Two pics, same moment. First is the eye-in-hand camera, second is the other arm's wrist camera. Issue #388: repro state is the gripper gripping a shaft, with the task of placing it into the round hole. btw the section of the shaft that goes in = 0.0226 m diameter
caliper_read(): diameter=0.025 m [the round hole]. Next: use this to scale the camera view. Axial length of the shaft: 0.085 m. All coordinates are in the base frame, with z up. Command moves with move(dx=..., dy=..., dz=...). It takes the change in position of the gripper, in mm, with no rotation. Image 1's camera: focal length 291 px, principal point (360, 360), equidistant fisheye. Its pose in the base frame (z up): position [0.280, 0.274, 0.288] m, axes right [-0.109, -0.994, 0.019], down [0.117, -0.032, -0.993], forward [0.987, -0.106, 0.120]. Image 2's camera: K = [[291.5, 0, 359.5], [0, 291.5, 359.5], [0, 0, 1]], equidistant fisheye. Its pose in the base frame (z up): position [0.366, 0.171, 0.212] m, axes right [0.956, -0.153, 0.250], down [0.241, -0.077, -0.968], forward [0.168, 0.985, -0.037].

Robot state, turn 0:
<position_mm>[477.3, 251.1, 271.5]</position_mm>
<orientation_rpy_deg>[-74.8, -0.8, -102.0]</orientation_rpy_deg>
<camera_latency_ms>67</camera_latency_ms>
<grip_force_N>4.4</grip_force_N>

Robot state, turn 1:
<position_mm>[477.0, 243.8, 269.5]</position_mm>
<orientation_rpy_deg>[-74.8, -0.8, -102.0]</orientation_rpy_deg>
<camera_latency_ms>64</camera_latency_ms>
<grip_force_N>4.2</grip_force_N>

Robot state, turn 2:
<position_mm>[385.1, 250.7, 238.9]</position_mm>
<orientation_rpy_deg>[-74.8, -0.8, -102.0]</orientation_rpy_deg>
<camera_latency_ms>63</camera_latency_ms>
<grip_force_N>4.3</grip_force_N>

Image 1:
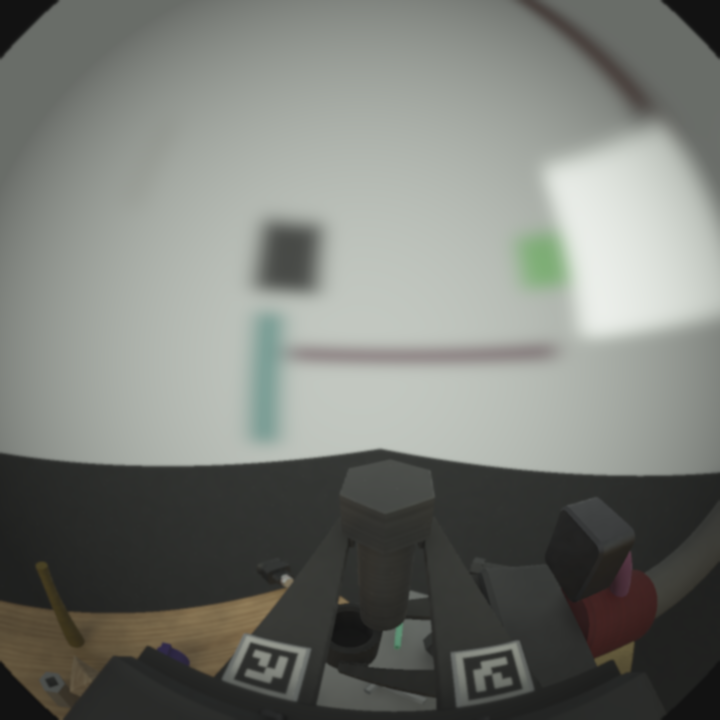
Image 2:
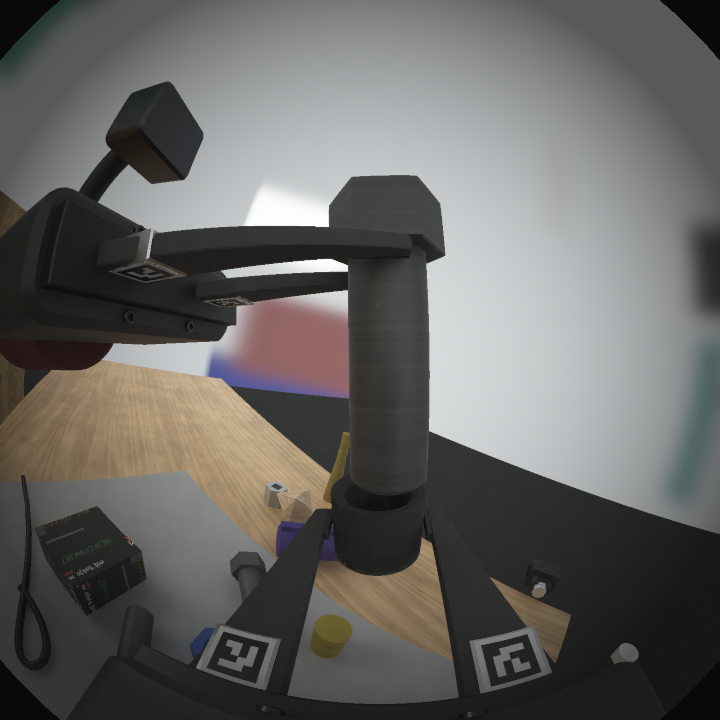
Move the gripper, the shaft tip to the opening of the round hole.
move(dx=3.5, dy=16.1, dz=-11.3)
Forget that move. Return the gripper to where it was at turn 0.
move(dx=92.2, dy=0.4, dz=32.6)
